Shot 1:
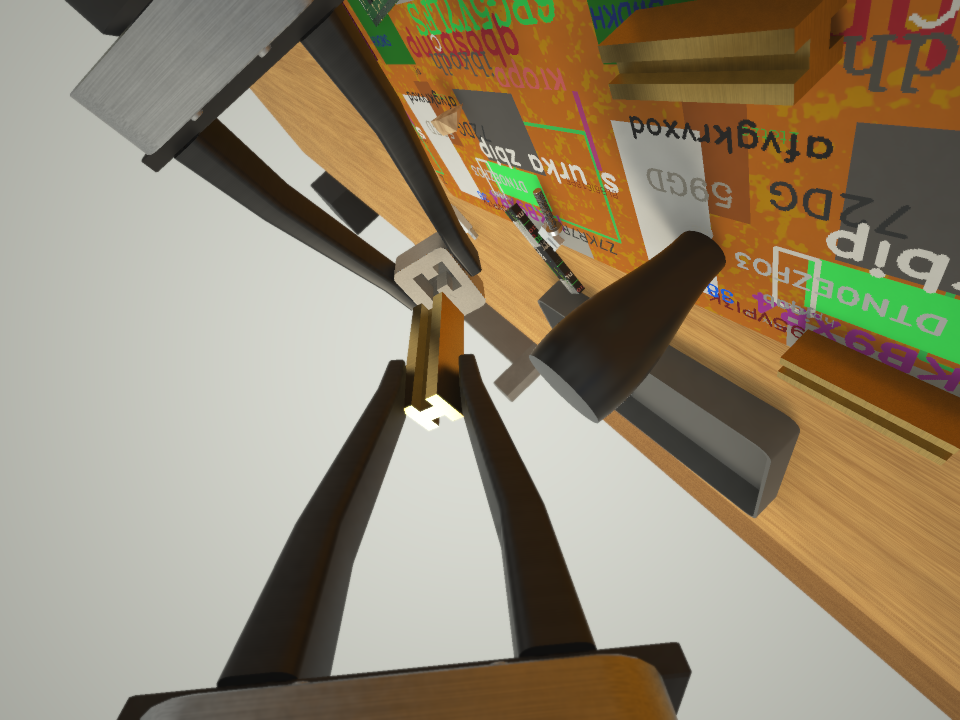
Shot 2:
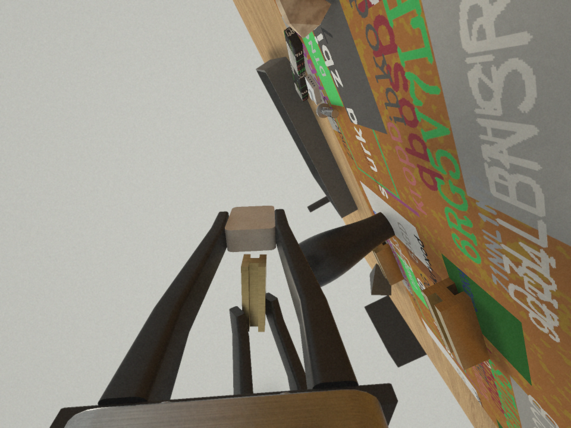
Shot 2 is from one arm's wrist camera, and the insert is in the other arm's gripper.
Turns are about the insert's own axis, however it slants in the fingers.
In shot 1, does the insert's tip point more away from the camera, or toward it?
away
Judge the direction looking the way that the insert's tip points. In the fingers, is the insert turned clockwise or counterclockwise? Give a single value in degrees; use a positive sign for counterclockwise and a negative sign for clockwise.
31
